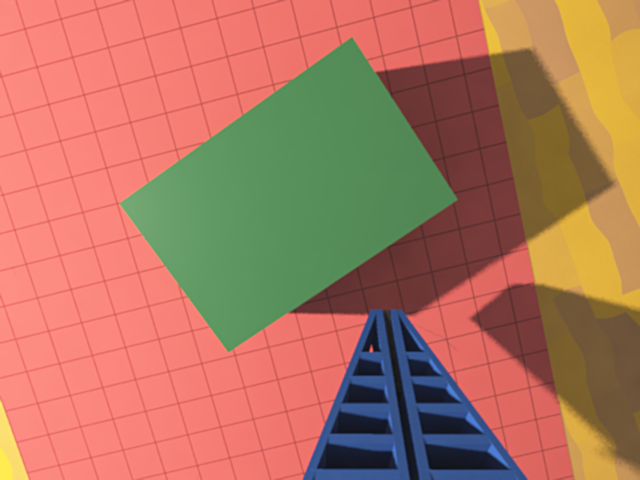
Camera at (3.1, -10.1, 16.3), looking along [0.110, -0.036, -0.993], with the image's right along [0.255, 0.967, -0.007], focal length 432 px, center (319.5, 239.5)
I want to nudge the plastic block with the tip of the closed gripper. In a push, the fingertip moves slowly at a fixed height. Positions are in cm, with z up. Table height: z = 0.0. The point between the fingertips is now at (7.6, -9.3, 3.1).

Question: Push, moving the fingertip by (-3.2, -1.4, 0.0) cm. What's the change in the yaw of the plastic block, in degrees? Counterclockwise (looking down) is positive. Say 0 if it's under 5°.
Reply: 0
